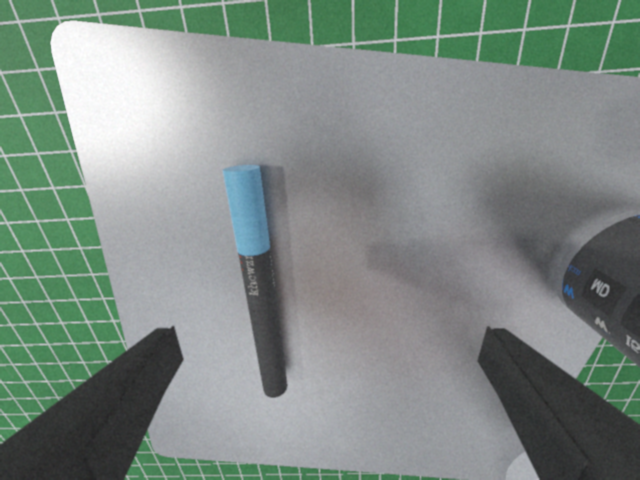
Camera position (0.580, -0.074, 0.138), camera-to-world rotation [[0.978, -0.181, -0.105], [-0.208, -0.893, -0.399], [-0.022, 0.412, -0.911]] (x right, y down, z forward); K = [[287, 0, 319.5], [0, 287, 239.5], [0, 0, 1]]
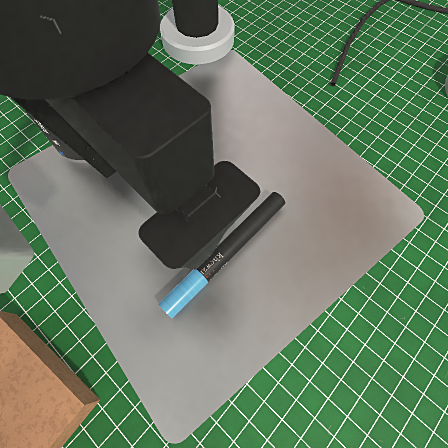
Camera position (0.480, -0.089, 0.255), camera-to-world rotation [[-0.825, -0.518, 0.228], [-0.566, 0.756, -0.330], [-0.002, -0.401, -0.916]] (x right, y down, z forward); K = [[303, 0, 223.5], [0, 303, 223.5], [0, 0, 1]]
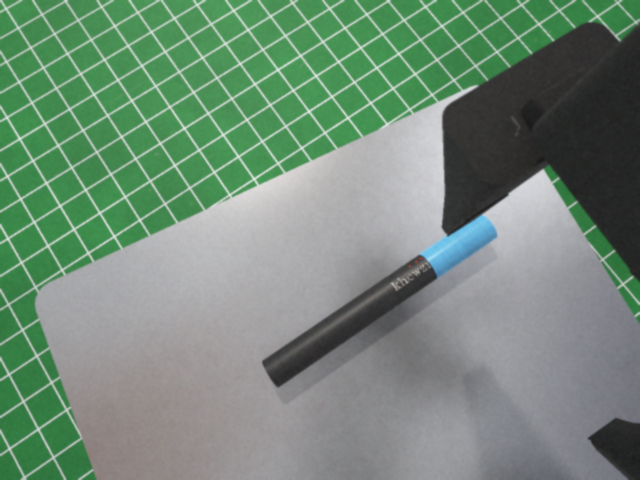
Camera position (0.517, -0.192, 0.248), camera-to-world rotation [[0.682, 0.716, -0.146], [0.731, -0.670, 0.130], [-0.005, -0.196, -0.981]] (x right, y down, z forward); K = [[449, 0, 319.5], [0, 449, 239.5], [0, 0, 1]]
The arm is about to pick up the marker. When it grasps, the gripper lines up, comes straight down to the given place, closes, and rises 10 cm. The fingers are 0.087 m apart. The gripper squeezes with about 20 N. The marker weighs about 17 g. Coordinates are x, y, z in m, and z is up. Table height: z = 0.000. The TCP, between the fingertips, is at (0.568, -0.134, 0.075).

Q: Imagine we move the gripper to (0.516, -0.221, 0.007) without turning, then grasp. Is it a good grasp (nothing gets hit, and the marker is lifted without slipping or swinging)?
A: Yes

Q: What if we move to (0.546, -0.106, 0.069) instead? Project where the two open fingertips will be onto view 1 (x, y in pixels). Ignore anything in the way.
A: (74, 261) and (387, 260)

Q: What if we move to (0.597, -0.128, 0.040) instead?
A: (284, 253) and (516, 252)

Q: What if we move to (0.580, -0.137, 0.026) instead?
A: (256, 263) and (454, 262)

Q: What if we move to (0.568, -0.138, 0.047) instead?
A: (217, 295) and (445, 295)

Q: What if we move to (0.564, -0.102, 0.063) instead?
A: (140, 228) and (446, 226)

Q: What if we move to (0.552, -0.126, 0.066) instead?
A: (136, 308) and (414, 308)

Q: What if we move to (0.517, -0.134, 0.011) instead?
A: (145, 265) and (314, 264)
